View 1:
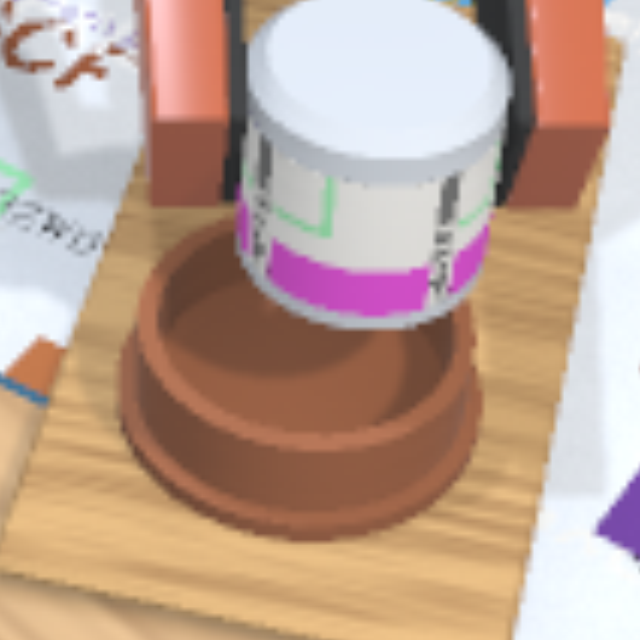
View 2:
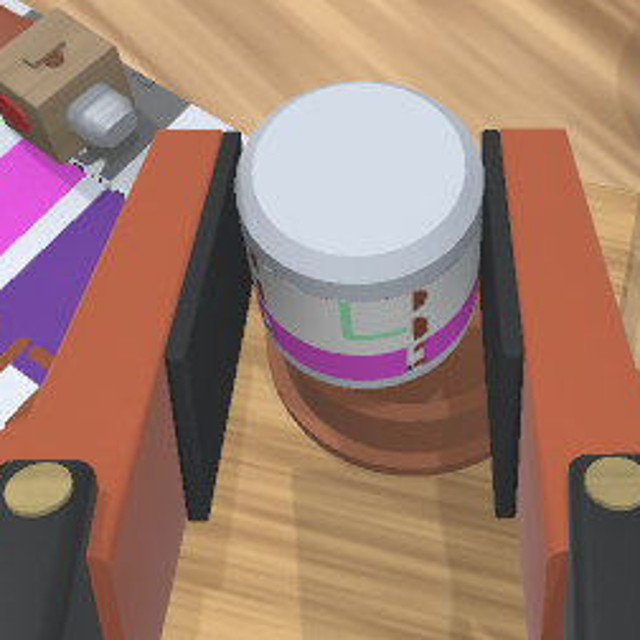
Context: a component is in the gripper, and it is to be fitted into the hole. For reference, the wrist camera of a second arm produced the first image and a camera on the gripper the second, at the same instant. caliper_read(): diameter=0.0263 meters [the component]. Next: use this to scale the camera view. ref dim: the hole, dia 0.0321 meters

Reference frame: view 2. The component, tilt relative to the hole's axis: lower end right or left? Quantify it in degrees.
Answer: left, 0.9 degrees

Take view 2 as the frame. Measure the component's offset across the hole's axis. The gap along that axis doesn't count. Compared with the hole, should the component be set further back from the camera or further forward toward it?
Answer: Further back

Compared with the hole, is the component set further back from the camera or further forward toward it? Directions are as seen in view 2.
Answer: Further forward

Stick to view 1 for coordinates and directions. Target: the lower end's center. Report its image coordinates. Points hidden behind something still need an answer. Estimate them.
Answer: (359, 255)

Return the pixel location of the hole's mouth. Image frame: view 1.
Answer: (307, 323)

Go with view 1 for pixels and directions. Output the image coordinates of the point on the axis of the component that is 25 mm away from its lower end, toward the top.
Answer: (378, 76)

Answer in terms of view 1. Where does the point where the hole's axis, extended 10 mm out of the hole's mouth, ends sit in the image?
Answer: (314, 256)

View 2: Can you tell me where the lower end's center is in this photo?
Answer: (368, 296)

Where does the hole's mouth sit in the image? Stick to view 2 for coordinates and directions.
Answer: (414, 288)

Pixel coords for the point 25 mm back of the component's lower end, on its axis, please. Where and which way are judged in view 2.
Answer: (360, 179)

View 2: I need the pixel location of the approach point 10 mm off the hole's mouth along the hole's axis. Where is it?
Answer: (412, 246)

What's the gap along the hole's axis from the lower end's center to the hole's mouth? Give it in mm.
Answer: 6 mm

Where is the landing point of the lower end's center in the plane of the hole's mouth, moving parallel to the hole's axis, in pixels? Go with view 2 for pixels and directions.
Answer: (371, 319)

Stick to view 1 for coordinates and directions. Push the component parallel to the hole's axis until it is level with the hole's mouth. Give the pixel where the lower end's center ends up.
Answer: (354, 294)
